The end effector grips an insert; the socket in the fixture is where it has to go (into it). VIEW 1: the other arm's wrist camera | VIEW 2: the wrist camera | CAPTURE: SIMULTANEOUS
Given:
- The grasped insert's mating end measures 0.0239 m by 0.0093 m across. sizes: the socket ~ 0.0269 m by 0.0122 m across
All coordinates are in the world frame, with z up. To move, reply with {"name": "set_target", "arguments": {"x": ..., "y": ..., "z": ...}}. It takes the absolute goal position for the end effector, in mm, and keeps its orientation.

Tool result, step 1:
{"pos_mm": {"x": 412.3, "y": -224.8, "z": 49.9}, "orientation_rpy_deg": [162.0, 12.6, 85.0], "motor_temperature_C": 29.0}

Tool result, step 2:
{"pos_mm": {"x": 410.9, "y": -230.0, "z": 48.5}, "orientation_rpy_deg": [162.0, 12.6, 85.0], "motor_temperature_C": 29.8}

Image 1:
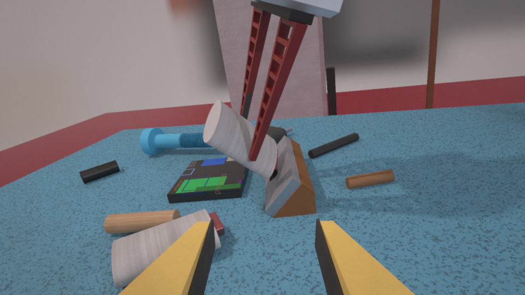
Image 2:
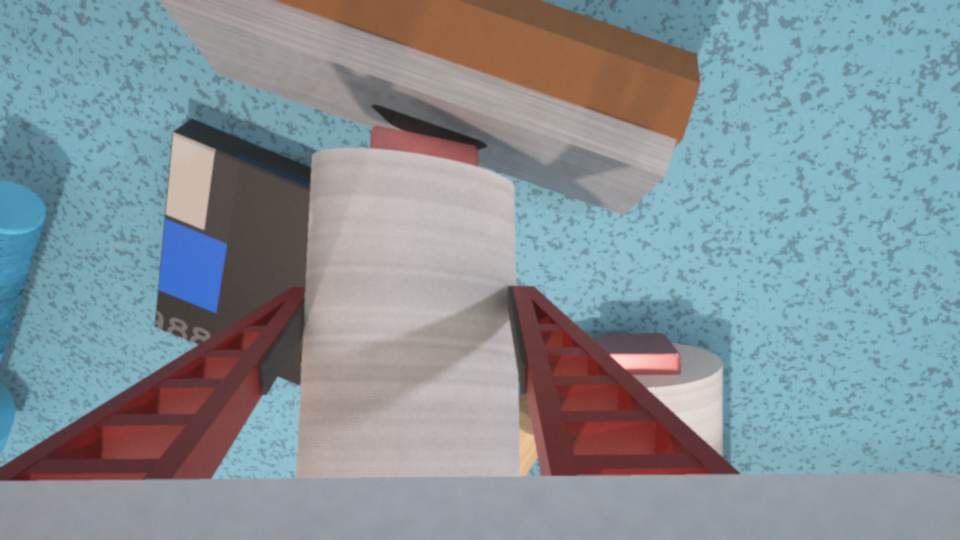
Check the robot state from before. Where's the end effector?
{"x": 410.9, "y": -230.0, "z": 48.5}
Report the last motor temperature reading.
29.8 C
